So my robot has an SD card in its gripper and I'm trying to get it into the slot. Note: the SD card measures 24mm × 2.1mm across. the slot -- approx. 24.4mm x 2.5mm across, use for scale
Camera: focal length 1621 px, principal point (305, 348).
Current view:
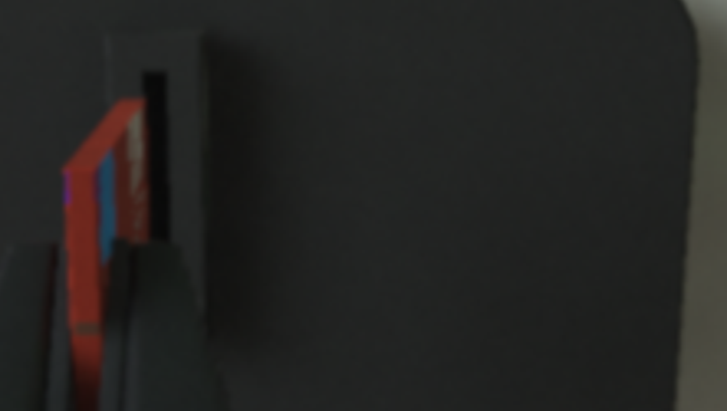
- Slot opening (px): (157, 194)
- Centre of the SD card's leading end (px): (136, 239)
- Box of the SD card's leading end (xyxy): [120, 100, 152, 372]
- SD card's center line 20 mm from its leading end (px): (108, 298)
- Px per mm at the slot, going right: 10.1
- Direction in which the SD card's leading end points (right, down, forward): [0.00, -0.29, 0.96]
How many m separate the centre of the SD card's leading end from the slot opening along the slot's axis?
Hard to tell from nearly end-on: about 0.0130 to 0.0310 m. A side view would help.
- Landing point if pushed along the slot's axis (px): (158, 192)
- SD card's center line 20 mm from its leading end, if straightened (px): (109, 298)
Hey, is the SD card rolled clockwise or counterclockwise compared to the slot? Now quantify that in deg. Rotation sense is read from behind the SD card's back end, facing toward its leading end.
0 deg
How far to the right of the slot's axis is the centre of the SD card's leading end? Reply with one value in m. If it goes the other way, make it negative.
0.0001
